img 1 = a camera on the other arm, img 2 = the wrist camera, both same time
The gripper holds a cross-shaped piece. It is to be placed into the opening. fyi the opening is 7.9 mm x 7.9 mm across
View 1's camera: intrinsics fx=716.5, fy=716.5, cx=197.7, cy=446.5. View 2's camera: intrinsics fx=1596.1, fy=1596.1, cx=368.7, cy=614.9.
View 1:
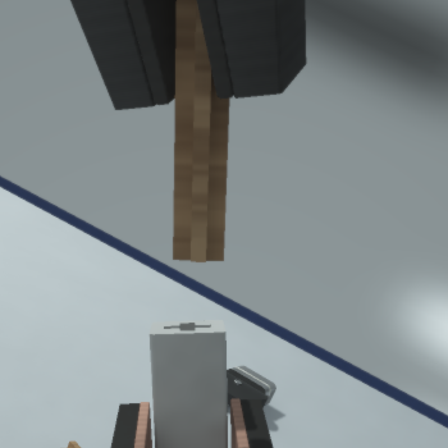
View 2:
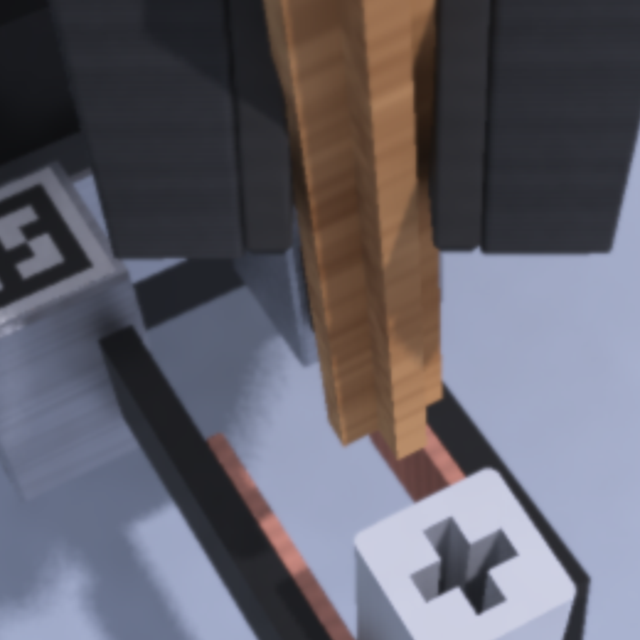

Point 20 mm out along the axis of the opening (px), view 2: (480,425)
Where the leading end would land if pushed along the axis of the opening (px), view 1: (200,335)
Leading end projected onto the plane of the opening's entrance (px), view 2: (384,489)
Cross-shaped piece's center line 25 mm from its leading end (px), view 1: (202,75)
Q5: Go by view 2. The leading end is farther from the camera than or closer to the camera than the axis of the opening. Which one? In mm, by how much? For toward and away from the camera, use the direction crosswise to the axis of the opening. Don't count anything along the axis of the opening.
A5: Farther, 5.9 mm
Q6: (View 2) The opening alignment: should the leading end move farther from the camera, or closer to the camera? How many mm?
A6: Closer, 5.9 mm
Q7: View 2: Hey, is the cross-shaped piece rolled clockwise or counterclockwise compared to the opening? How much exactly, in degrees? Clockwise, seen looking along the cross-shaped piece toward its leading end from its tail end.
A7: Clockwise, 1.1°
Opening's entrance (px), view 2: (464,565)
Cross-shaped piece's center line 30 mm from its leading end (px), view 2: (360,118)
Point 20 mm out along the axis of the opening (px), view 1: (183,200)
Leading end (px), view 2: (385,410)
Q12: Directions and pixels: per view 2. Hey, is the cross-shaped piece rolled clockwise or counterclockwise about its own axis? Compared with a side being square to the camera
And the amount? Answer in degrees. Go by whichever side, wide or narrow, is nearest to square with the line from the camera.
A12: Counterclockwise, 24.3°
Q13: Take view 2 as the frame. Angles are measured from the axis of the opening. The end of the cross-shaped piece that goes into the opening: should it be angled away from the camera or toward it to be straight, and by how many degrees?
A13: Toward the camera, 1.7°
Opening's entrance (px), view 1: (187,326)
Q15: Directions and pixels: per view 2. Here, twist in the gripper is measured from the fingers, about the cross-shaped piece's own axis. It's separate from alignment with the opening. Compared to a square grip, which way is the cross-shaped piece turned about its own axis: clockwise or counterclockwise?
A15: Counterclockwise
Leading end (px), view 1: (198,260)
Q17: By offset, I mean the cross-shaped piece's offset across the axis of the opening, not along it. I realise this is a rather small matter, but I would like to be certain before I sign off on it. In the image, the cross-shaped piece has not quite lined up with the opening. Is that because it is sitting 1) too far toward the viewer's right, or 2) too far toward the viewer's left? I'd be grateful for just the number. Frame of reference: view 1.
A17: 1
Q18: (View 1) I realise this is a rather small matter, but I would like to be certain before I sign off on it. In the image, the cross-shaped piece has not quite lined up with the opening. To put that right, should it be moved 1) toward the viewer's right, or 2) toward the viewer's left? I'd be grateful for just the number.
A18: 2
